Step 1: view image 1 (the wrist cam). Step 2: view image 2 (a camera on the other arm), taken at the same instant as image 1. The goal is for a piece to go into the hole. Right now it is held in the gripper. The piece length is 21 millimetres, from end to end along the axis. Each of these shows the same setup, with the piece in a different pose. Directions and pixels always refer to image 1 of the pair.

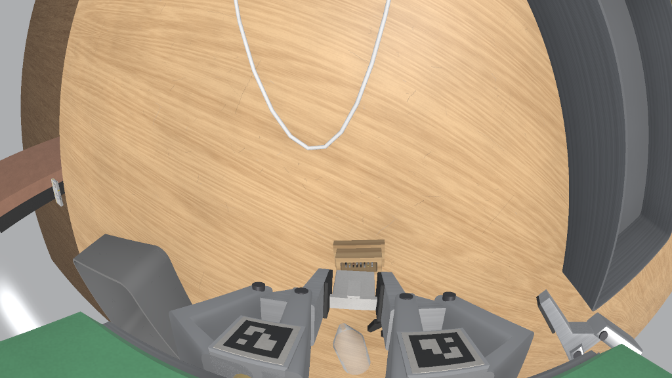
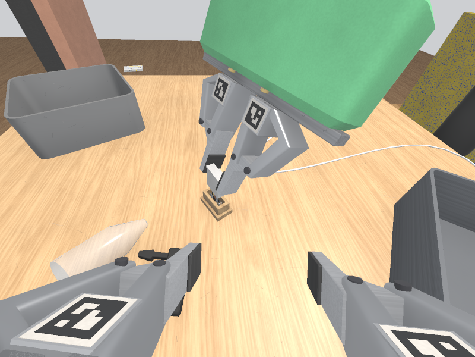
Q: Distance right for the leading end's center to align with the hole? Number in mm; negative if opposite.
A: 1.7
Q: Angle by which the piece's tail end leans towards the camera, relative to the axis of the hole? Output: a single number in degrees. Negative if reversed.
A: 4
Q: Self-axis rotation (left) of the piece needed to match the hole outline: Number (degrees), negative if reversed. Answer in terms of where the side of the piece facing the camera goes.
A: 5
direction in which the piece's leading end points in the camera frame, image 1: [0.11, -0.31, 0.94]

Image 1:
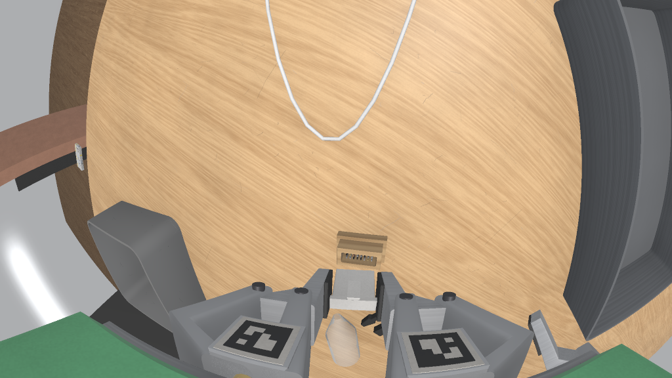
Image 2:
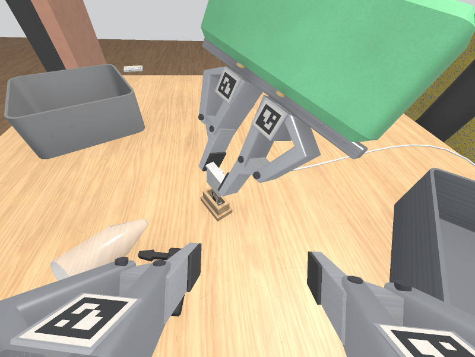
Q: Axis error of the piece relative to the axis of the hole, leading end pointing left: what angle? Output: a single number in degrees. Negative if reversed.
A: 7
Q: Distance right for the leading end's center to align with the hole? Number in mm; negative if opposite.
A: 0.0
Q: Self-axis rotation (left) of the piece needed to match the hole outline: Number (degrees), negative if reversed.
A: 0
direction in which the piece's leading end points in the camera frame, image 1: [0.11, -0.39, 0.92]

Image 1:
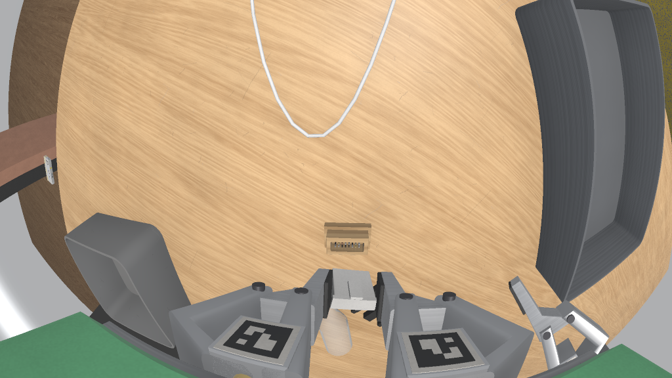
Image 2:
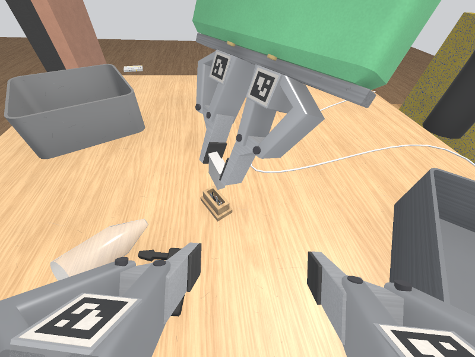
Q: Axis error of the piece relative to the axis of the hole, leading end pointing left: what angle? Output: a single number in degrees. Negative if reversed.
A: 7
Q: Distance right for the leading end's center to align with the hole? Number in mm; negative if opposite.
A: -1.8
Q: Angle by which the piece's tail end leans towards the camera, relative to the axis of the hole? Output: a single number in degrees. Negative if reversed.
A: 0
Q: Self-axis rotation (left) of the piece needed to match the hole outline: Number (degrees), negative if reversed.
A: 11
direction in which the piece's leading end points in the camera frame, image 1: [-0.05, -0.38, 0.92]

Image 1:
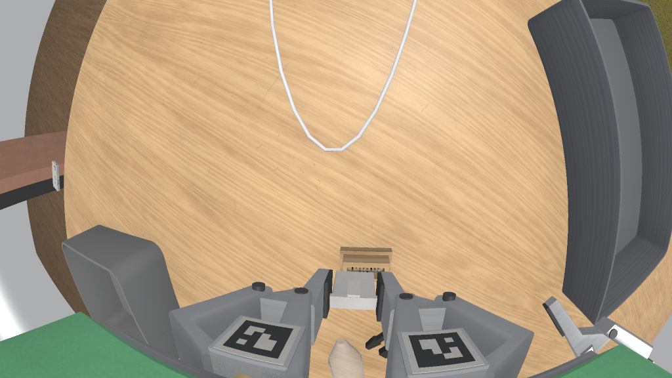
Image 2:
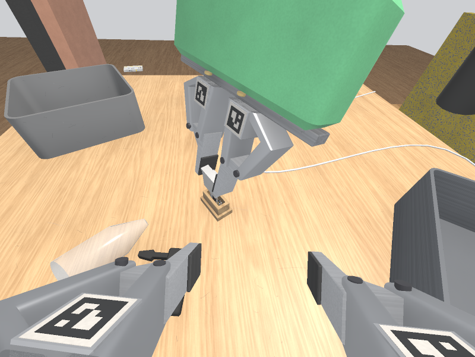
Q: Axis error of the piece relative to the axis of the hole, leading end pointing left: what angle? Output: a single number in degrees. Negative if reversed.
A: 0
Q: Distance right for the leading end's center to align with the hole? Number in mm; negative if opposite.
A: 5.6
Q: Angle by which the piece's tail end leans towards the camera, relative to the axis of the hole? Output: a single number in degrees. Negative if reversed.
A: -2
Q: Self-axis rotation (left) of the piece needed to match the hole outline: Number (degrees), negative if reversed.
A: 1
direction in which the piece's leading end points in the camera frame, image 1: [0.10, -0.26, 0.96]

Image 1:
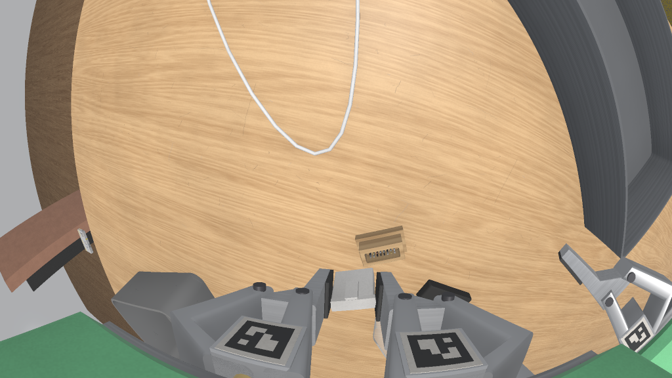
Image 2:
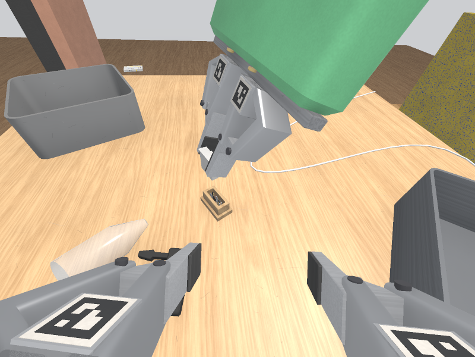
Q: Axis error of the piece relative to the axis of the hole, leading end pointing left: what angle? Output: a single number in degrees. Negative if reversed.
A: 0
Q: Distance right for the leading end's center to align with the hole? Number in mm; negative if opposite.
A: 14.7
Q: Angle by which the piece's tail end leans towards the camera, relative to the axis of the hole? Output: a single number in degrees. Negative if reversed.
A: -1
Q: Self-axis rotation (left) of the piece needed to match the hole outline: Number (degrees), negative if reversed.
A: 3
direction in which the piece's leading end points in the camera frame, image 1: [0.11, -0.39, 0.92]
